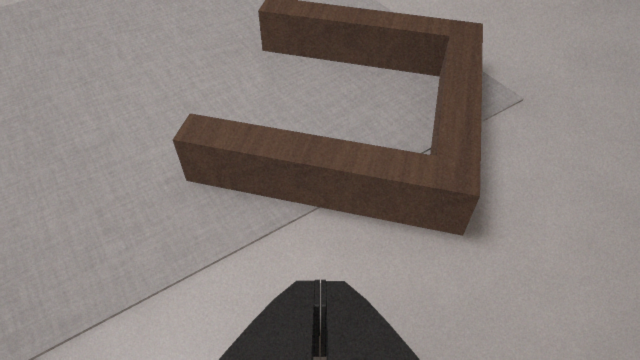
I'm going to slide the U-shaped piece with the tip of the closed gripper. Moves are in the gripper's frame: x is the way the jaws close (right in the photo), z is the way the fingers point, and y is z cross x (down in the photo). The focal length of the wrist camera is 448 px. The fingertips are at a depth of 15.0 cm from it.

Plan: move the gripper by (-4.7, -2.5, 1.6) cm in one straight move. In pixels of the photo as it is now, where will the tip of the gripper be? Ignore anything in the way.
(189, 215)

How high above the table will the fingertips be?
2.3 cm

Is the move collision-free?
Yes.
